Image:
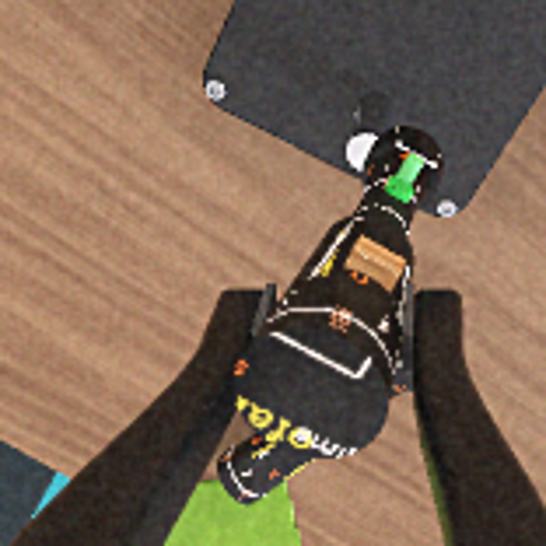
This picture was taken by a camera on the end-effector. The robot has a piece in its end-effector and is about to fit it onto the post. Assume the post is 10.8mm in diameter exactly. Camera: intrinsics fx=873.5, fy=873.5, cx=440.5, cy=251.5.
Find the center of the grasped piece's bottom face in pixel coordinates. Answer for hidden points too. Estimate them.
(406, 161)

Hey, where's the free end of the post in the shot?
(367, 153)

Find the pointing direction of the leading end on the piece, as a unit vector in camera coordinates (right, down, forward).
[0.11, -0.46, 0.88]

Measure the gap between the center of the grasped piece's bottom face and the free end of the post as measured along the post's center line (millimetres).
25.6 mm

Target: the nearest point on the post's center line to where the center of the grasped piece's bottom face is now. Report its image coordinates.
(359, 195)

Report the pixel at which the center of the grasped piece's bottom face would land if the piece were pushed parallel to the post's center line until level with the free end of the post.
(409, 121)

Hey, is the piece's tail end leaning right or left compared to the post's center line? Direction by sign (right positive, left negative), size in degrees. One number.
-7

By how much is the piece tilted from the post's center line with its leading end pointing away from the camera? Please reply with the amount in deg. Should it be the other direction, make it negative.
1

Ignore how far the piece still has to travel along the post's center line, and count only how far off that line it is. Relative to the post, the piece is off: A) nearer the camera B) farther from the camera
A
